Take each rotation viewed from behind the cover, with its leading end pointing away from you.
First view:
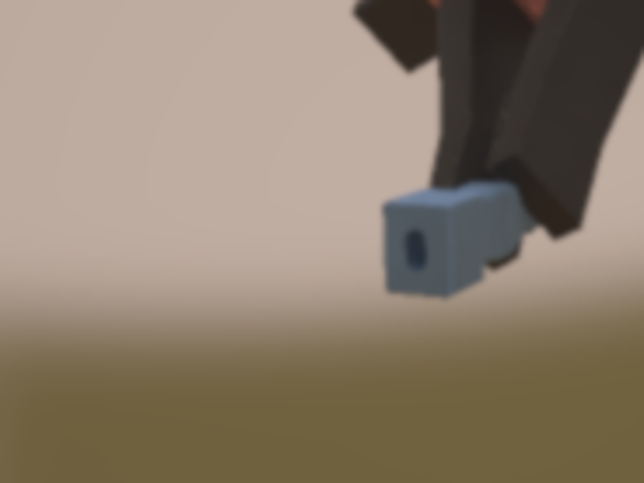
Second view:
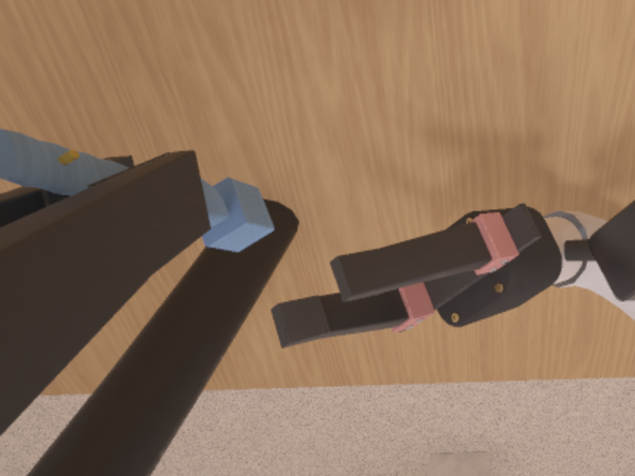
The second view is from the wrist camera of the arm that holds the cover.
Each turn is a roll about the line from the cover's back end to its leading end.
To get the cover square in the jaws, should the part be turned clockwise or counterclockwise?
clockwise
